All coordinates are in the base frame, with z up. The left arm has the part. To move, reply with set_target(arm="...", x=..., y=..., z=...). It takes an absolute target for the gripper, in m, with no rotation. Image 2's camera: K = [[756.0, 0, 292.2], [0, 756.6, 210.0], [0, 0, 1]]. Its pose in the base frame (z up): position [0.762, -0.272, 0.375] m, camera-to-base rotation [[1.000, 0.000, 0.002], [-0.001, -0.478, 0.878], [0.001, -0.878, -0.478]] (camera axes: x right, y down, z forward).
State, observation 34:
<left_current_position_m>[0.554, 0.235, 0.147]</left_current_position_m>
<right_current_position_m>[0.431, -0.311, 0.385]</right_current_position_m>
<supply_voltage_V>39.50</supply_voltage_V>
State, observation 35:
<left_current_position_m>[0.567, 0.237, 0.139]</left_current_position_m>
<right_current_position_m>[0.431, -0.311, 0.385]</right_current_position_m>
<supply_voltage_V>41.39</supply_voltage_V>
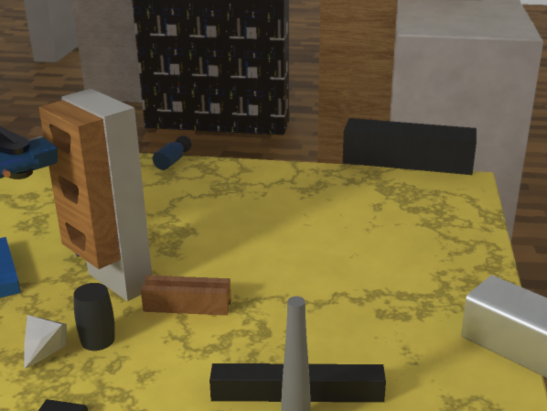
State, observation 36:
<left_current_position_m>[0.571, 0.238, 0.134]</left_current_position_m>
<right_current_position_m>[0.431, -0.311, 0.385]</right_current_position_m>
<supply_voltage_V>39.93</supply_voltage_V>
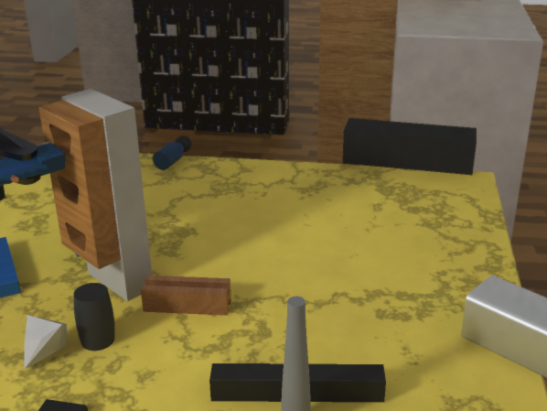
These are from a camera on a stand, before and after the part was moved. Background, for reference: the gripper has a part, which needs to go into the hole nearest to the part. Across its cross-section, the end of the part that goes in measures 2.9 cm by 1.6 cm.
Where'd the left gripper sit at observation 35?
[0.567, 0.237, 0.139]
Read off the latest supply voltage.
39.93 V
